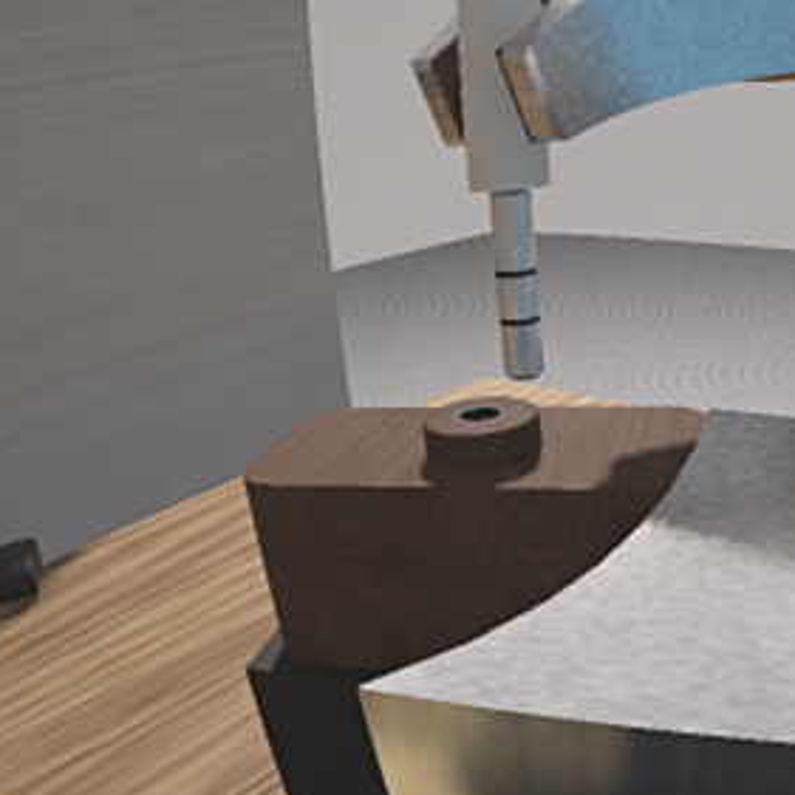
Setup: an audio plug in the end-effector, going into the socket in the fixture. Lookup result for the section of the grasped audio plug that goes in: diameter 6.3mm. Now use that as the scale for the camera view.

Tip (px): x=524, y=376
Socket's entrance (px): x=480, y=414
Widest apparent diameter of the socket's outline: 41 px
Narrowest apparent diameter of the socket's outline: 13 px
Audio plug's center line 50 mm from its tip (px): x=501, y=55
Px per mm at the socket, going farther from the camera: 1.9
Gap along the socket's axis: 9.0 mm
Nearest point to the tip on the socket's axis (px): x=474, y=364
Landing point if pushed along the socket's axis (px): x=529, y=430
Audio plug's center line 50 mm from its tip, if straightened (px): x=501, y=55

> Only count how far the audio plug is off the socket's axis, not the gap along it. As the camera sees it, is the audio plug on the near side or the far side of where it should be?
the near side

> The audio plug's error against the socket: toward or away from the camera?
Toward

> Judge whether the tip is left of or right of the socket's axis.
Right
